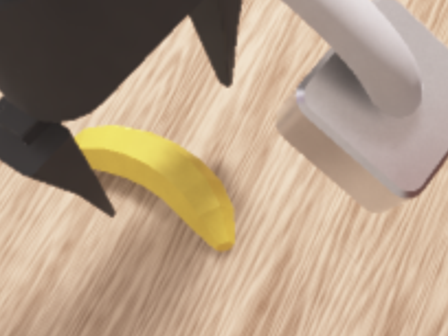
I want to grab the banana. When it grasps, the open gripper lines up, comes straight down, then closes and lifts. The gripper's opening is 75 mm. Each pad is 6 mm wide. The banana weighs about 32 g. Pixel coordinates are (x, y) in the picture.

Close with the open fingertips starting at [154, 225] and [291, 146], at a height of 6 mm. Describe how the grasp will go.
It's held firmly, and lifts cleanly.
